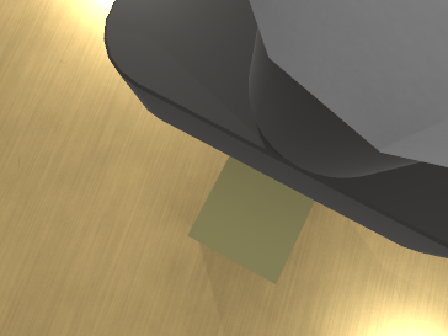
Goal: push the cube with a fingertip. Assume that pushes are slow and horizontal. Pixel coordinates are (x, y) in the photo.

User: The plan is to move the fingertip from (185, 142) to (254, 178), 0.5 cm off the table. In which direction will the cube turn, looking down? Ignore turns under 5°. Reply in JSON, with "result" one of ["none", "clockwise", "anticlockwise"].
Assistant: {"result": "clockwise"}
